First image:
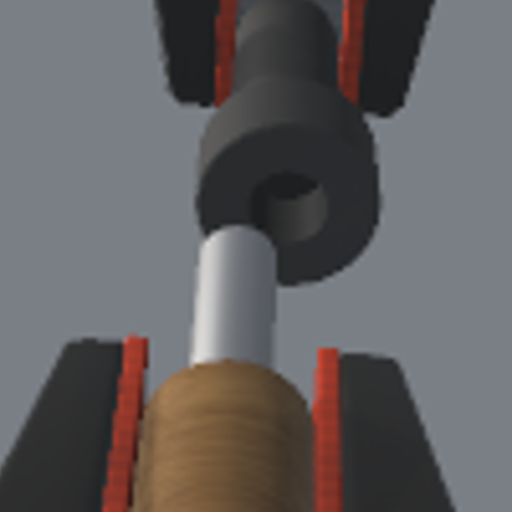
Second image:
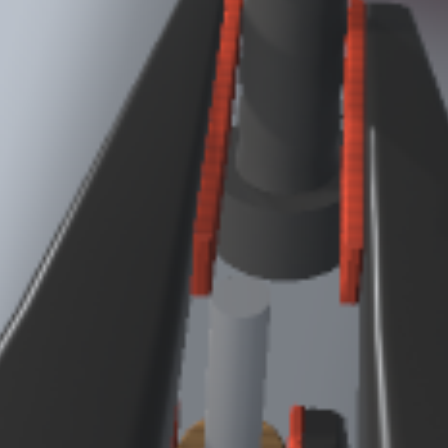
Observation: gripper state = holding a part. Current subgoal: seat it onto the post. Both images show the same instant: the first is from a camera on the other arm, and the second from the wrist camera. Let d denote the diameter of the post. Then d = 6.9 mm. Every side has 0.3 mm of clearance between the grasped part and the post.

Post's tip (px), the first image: [238, 259]
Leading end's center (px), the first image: [288, 207]
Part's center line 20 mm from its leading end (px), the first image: [286, 111]
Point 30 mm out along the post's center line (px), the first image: [247, 104]
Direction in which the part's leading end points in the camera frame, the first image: [0.01, 0.41, -0.91]
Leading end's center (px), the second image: [283, 230]
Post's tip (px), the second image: [241, 295]
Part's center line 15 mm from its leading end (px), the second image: [289, 122]
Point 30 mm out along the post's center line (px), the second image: [253, 84]
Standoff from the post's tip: 10.0 mm
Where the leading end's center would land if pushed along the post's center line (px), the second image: [279, 297]
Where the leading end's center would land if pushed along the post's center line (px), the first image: [287, 263]
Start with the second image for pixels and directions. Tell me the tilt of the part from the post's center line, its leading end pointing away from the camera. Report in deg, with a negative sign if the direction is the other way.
-0.9
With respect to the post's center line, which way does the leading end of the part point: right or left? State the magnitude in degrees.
0.9° right
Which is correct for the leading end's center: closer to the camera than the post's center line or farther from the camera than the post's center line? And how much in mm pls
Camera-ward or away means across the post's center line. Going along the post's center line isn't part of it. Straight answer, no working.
0.1 mm farther
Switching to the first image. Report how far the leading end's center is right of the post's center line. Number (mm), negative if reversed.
4.3
